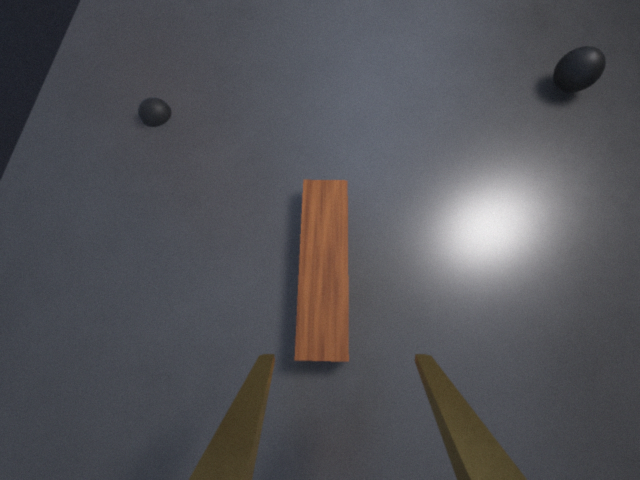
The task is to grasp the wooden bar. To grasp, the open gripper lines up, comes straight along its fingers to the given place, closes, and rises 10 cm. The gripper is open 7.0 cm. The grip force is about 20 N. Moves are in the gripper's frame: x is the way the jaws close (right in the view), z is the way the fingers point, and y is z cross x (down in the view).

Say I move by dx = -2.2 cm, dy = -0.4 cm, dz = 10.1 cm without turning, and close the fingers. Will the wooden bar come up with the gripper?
Yes

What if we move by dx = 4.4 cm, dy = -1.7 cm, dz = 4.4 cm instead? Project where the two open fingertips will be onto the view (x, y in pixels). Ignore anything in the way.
(355, 285) and (469, 285)

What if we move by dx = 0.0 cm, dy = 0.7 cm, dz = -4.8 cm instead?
(256, 463) and (449, 464)
